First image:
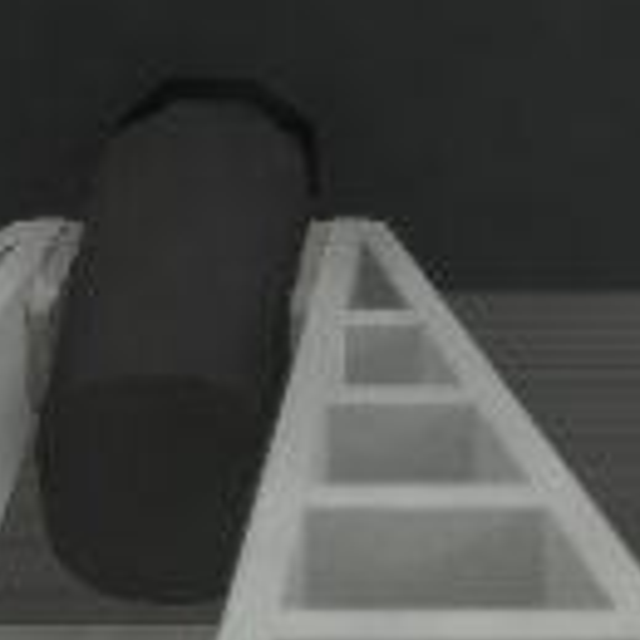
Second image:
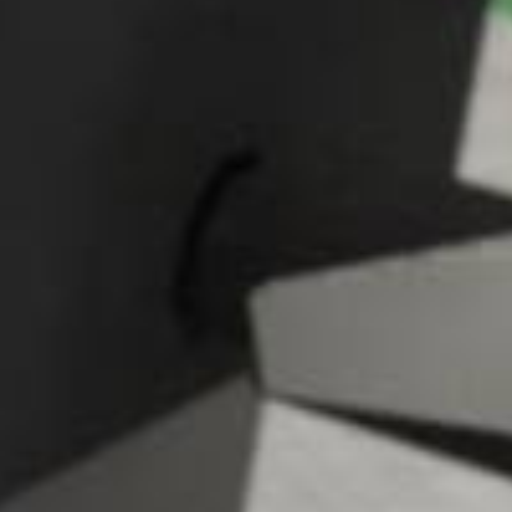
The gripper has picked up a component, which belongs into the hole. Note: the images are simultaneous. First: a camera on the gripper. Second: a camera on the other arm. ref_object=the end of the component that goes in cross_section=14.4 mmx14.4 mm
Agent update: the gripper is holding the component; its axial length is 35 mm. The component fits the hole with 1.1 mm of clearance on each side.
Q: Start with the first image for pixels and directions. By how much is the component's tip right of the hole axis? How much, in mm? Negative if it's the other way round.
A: 0.0

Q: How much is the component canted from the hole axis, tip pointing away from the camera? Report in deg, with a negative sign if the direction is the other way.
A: 0

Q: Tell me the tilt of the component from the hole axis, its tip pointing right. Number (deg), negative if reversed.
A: 0
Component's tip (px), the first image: (214, 167)
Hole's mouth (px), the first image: (215, 159)
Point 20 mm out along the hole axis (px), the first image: (188, 330)
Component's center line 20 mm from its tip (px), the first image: (186, 340)
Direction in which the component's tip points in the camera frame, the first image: [0.00, -0.50, 0.86]
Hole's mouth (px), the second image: (222, 246)
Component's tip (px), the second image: (233, 249)
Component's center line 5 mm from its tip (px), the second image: (285, 265)
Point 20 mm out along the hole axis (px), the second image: (435, 312)
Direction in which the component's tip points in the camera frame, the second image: [-0.90, -0.27, 0.36]
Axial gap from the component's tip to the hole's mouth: 1.1 mm
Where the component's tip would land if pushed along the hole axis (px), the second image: (222, 246)
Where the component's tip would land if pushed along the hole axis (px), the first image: (215, 159)

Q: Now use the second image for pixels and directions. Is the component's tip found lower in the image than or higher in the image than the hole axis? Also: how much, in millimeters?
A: 0.0 mm
